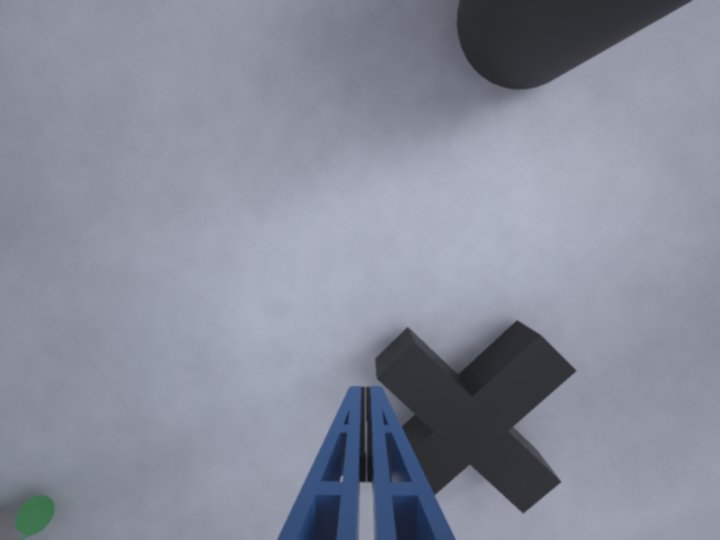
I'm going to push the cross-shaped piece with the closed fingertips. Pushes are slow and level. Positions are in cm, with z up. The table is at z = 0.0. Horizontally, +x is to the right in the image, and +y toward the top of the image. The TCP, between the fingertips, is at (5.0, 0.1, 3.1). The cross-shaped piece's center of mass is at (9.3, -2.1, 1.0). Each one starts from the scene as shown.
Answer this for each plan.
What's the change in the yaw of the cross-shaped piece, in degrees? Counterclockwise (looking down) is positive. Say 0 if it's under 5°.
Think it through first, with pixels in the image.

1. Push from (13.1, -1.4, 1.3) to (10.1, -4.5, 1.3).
Center of mass: (463, 417)
Path: (557, 407) to (482, 472)
Looking along the push, its line passes 2.3 cm left of the center of mass.
Pushing on the left turns it clockwise.
Answer: -33

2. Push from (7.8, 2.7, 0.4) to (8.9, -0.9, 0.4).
Center of mass: (463, 417)
Path: (429, 307) to (451, 385)
Looking along the push, its line passes 0.1 cm right of the center of mass.
The fingertip meets that side 61° from head-on, so it slides along it, and the force ends up right of the center of mass.
That turns it counterclockwise.
Answer: 10

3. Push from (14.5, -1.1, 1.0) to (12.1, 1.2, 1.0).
Center of mass: (463, 417)
Path: (585, 398) to (534, 348)
Looking along the push, its line passes 4.3 cm right of the center of mass.
Pushing on the right turns it counterclockwise.
Answer: 20

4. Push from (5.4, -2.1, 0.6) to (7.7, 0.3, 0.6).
Center of mass: (463, 417)
Path: (374, 412) to (427, 362)
Looking along the push, its line passes 2.8 cm left of the center of mass.
Pushing on the left turns it clockwise.
Answer: -27

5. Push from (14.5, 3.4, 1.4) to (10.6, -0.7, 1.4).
Center of mass: (463, 417)
Path: (602, 299) to (499, 392)
The line of the push goes through the center of mass.
That leaves almost no lever to turn it.
Answer: 0

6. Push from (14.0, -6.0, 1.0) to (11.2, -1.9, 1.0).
Center of mass: (463, 417)
Path: (562, 497) to (506, 413)
Looking along the push, its line passes 1.7 cm right of the center of mass.
Pushing on the right turns it counterclockwise.
Answer: 20

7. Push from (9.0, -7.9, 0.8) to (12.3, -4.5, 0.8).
Center of mass: (463, 417)
Path: (451, 528) to (525, 465)
Looking along the push, its line passes 3.9 cm right of the center of mass.
Pushing on the right turns it counterclockwise.
Answer: 21
